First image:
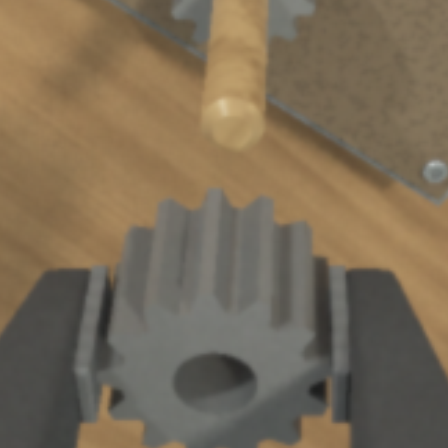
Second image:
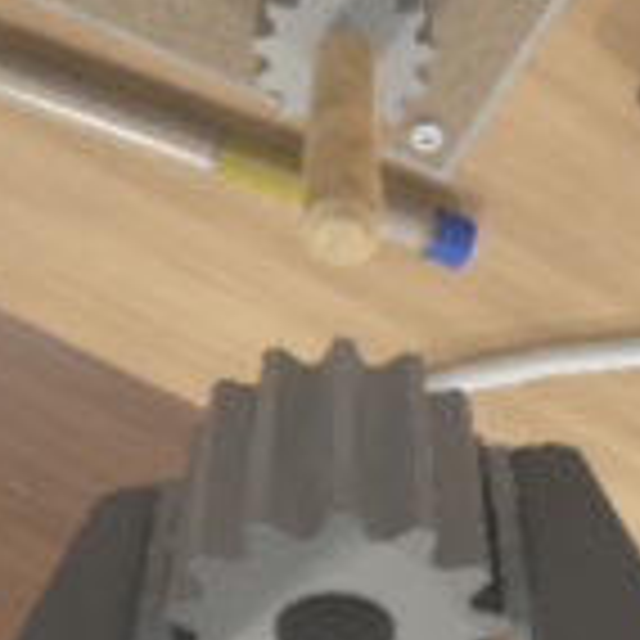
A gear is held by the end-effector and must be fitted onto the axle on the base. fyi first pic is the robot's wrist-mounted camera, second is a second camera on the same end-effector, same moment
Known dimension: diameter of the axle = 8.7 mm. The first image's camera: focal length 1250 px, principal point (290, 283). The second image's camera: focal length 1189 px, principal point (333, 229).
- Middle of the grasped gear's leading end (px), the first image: (222, 275)
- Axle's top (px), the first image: (232, 132)
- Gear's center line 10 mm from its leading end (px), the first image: (218, 332)
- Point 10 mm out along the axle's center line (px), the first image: (229, 174)
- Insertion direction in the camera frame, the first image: [0.00, -0.63, 0.77]
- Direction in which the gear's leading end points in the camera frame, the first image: [0.00, -0.63, 0.77]
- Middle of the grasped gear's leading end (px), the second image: (337, 450)
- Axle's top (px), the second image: (340, 240)
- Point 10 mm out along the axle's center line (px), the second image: (339, 298)
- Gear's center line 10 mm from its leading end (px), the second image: (335, 542)
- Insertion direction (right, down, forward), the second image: [0.01, -0.57, 0.82]
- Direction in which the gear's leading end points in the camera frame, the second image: [0.01, -0.57, 0.82]
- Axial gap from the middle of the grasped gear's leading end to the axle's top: 30.8 mm
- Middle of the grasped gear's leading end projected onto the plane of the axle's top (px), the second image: (340, 240)
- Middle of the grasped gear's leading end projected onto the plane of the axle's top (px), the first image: (232, 132)
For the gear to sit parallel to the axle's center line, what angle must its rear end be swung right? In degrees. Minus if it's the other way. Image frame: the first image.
0
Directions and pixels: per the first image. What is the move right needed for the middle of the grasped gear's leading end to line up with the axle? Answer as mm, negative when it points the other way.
0.0
